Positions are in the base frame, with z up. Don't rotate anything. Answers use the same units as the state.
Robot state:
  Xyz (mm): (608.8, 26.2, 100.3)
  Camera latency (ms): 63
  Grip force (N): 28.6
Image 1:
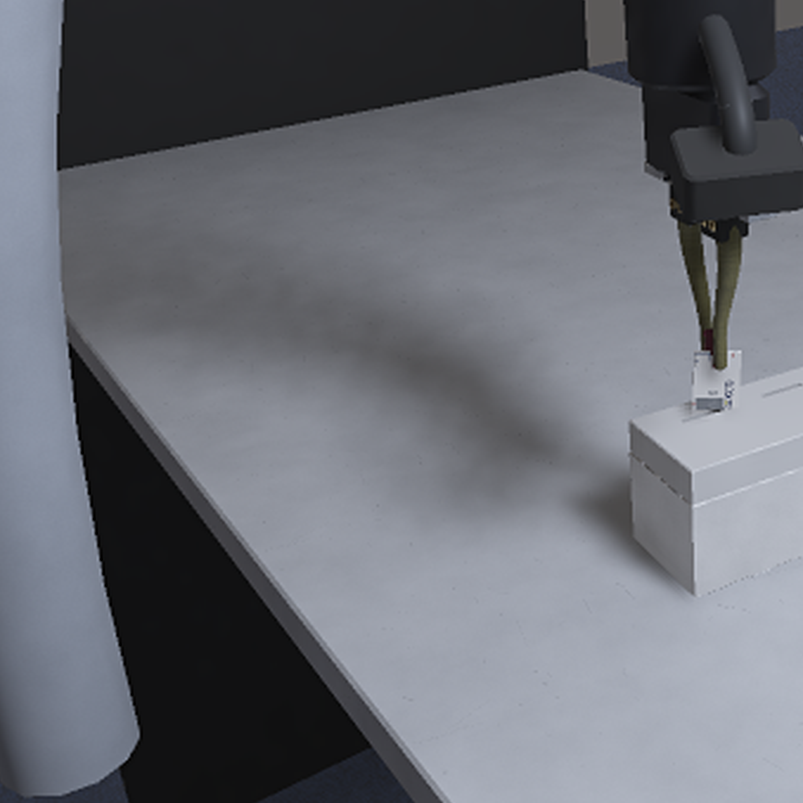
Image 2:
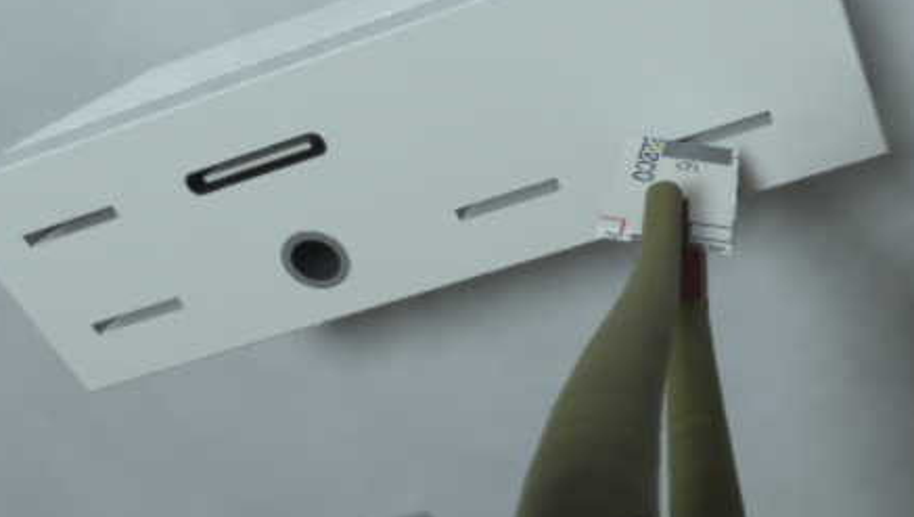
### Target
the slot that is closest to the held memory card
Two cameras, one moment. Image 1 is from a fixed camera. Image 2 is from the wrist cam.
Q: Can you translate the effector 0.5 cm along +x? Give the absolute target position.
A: (613.8, 26.2, 100.3)

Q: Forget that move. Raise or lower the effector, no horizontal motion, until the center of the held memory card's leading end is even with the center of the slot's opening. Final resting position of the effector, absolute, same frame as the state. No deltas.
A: (608.8, 26.2, 98.4)
